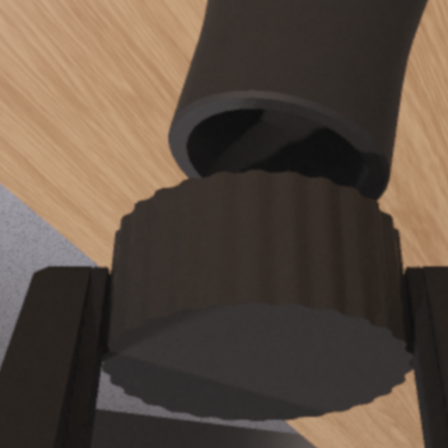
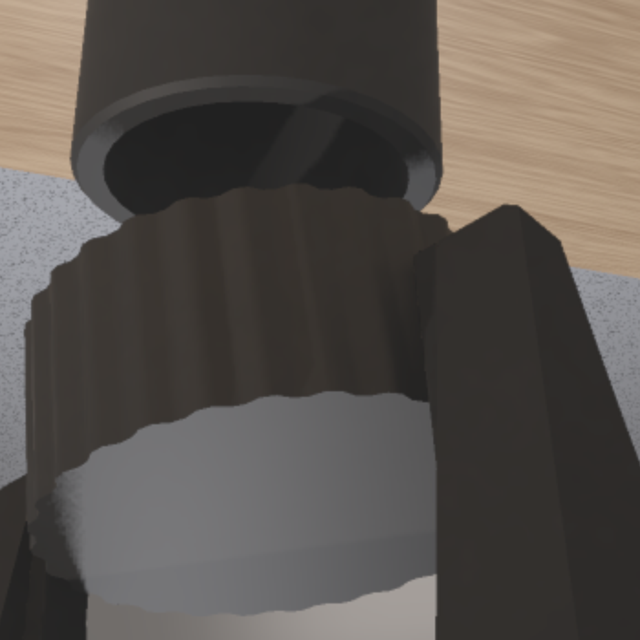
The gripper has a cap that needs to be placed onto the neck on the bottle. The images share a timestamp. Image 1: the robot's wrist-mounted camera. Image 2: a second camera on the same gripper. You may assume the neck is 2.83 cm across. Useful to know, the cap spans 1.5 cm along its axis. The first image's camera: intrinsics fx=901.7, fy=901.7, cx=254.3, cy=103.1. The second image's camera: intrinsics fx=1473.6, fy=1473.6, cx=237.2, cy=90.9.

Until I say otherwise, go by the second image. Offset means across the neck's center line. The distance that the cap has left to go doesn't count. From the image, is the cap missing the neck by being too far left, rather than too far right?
No
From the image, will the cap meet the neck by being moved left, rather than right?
Yes
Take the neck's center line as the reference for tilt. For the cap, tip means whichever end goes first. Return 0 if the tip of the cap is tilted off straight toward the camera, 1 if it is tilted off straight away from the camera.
1
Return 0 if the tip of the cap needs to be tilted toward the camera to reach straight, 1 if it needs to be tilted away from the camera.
0
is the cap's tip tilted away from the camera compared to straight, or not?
yes
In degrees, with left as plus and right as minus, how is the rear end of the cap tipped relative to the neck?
-8°
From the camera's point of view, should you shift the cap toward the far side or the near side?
The near side
